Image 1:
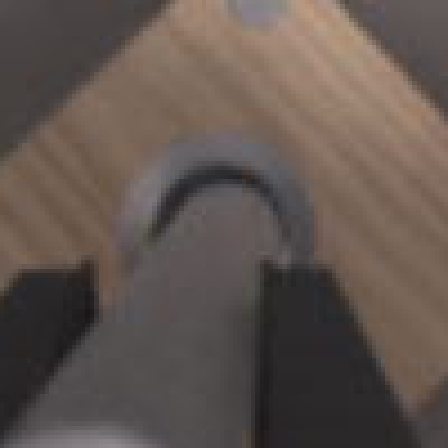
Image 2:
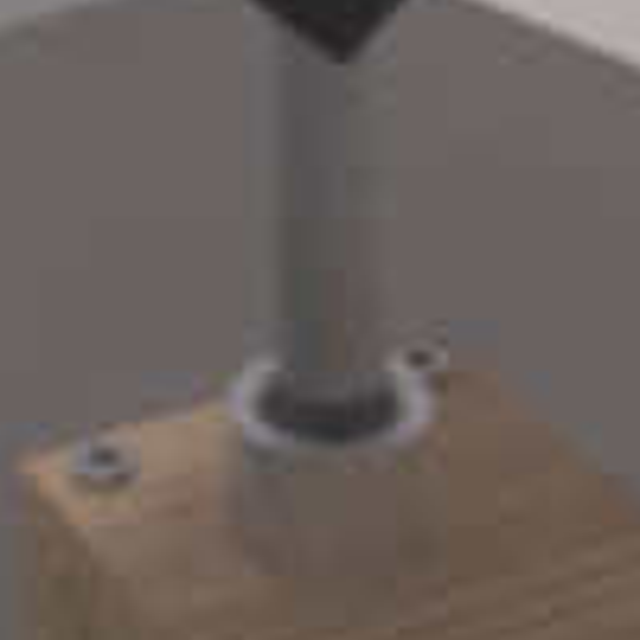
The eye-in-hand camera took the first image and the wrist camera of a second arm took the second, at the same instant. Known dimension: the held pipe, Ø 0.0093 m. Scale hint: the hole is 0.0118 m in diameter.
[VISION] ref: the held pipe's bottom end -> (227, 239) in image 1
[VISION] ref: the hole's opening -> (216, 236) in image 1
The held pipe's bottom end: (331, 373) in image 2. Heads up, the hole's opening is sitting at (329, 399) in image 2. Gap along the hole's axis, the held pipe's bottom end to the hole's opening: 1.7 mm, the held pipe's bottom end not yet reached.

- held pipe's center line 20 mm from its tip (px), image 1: (203, 293)
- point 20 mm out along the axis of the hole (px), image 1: (192, 288)
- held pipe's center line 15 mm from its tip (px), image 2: (329, 200)
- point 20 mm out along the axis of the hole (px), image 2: (326, 168)
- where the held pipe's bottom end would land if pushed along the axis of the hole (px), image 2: (331, 393)
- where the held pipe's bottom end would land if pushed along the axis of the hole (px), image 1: (228, 236)
